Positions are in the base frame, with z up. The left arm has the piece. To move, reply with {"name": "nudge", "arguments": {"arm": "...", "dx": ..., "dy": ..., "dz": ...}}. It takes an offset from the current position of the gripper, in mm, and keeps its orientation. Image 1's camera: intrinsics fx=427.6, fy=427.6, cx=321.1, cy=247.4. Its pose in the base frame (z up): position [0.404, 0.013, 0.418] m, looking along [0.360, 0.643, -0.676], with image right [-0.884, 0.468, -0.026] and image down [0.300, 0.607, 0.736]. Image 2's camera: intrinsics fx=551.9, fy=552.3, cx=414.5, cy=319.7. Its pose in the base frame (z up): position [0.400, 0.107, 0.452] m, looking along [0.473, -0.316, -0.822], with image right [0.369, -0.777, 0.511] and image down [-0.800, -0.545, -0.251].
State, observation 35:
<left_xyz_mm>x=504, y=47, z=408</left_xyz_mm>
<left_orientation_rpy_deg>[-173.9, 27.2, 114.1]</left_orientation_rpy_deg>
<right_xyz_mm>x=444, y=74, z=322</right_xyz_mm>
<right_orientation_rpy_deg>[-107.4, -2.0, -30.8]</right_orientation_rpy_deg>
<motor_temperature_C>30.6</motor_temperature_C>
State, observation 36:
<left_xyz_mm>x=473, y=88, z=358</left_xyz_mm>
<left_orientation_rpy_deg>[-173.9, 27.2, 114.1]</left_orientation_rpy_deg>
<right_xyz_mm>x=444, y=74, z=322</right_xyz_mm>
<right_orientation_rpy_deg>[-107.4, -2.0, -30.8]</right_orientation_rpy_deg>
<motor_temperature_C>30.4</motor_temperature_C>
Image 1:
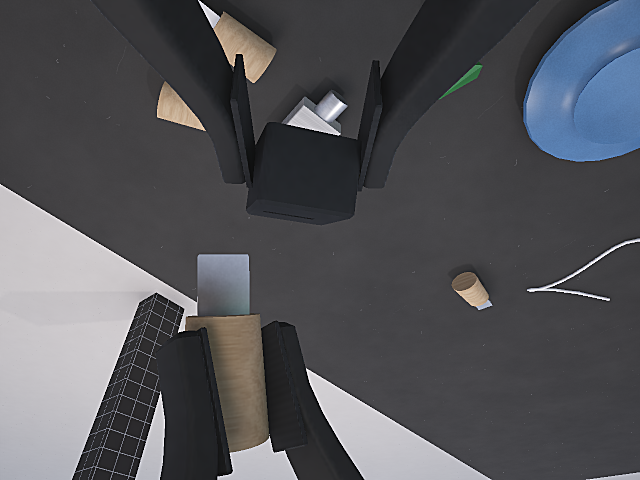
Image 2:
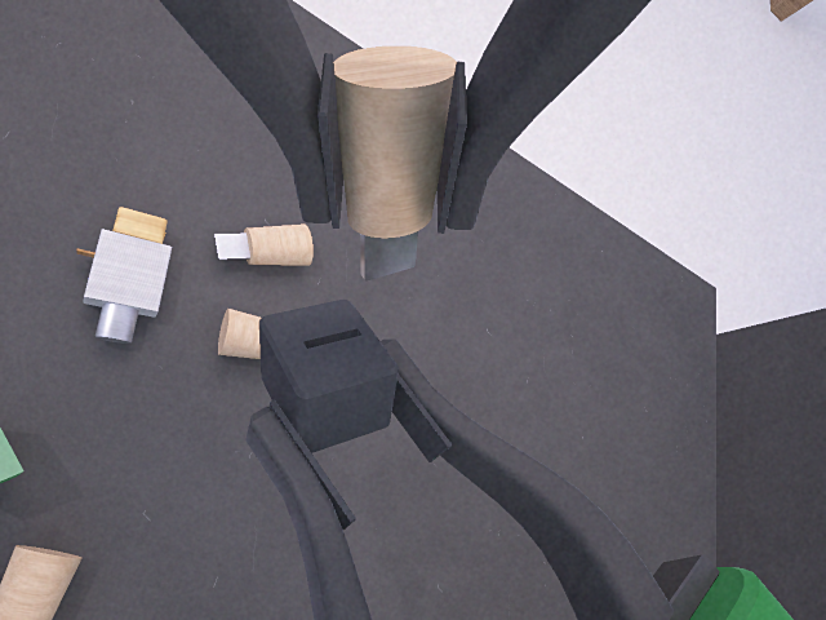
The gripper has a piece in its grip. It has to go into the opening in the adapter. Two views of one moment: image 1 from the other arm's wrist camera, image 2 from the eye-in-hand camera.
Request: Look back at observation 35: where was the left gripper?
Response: x=504, y=47, z=408
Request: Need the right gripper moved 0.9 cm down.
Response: {"name": "nudge", "arguments": {"arm": "right", "dx": 0, "dy": 0, "dz": -9}}
